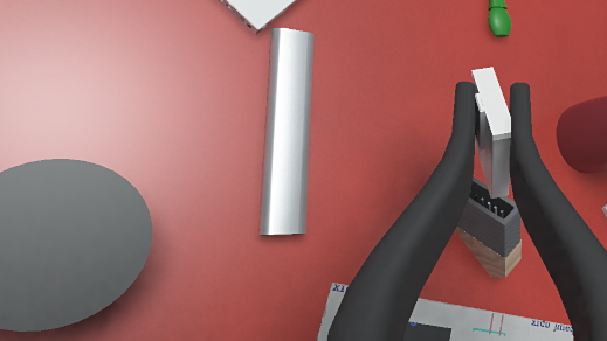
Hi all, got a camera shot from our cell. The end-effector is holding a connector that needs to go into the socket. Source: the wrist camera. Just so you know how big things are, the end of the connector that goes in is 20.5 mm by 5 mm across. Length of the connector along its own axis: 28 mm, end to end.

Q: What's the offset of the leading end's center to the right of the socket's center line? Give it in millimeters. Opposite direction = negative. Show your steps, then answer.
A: Leading end at (490, 167), socket at (482, 196)
Gap along the axis ≈ 16.2 mm
Pushed straight in, it lands at (492, 202)
Its miss has a component of 9.7 px right
Scale that way ≈ 3.31 px/mm
Offset = 9.7 / 3.31 = 2.9 mm
So: 2.9

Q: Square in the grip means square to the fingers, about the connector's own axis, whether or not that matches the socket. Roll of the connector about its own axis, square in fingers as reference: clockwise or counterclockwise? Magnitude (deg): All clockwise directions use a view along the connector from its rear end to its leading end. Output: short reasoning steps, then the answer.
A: Across its leading end, its midline runs from (482, 169) to (499, 165)
Square in the fingers, that would run from (482, 167) to (499, 167)
So it's rolled about 15° counterclockwise
So: 15° counterclockwise

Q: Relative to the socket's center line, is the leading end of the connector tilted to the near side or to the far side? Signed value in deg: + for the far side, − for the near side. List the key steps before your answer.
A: Leading end at (490, 167)
20 mm back along its center line: (492, 121)
If it were straight, that would be at (488, 117)
The difference has a component of 4.4 px to the near side
At about 2.75 px/mm, that's 4.4 / 2.75 = 1.6 mm
Its rear end leans asin(1.6 / 20) = 5° that way, so its leading end points to the far side
So: 5

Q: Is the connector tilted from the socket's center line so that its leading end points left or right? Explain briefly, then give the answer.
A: Leading end at (490, 167)
20 mm back along its center line: (492, 121)
If it were straight, that would be at (488, 117)
The difference has a component of 2.9 px right
At about 3.91 px/mm, that's 2.9 / 3.91 = 0.7 mm
Its rear end leans asin(0.7 / 20) = 2° that way, so its leading end points left
So: Left

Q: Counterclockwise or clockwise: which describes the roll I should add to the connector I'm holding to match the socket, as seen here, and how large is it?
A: Counterclockwise, 37°.

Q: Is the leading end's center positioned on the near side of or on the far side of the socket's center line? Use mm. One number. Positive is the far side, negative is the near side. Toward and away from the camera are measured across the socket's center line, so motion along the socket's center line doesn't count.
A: -2.5

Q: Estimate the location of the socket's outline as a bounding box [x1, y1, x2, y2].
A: [450, 174, 515, 219]

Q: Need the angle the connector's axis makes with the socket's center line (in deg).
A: 5
